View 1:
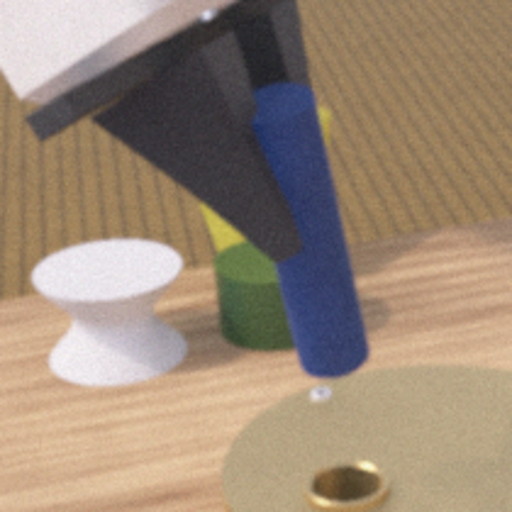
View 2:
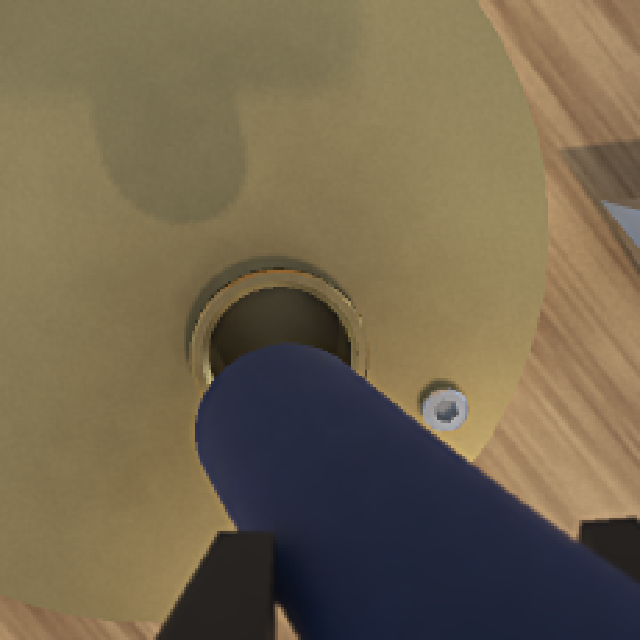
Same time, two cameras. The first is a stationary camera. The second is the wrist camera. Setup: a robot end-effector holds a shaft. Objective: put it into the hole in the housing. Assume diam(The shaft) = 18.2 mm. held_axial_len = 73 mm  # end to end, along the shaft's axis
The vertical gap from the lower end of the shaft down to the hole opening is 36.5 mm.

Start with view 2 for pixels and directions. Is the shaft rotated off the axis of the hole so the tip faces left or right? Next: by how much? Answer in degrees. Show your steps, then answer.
Tip at (285, 429)
30 mm back along its center line: (377, 537)
If it were straight, that would be at (297, 517)
The difference has a component of 80.8 px right
At about 13.38 px/mm, that's 80.8 / 13.38 = 6.0 mm
Its rear end leans asin(6.0 / 30) = 12° that way, so its tip points left
=> left, 12°
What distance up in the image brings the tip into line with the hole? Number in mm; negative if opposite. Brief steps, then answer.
Tip at (285, 429), hole at (280, 356)
Gap along the axis ≈ 36.5 mm
Pushed straight in, it lands at (277, 366)
Its miss has a component of 10.0 px down in the image
Scale that way ≈ 7.35 px/mm
Offset = 10.0 / 7.35 = 1.4 mm
=> 1.4
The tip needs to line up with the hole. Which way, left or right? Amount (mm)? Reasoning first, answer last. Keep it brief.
Tip at (285, 429), hole at (280, 356)
Gap along the axis ≈ 36.5 mm
Pushed straight in, it lands at (277, 366)
Its miss has a component of 2.3 px left
Scale that way ≈ 7.75 px/mm
Offset = 2.3 / 7.75 = 0.3 mm
=> right, 0.3 mm
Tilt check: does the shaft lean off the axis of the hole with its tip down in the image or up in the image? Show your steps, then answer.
Tip at (285, 429)
30 mm back along its center line: (377, 537)
If it were straight, that would be at (297, 517)
The difference has a component of 23.8 px down in the image
At about 11.95 px/mm, that's 23.8 / 11.95 = 2.0 mm
Its rear end leans asin(2.0 / 30) = 4° that way, so its tip points up in the image
=> up
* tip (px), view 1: (334, 356)
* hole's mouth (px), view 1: (346, 481)
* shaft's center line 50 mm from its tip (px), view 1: (295, 188)
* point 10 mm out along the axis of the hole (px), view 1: (344, 448)
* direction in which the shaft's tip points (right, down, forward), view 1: [0.16, 0.77, 0.62]
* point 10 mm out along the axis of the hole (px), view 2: (282, 369)
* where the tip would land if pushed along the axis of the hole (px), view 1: (342, 480)
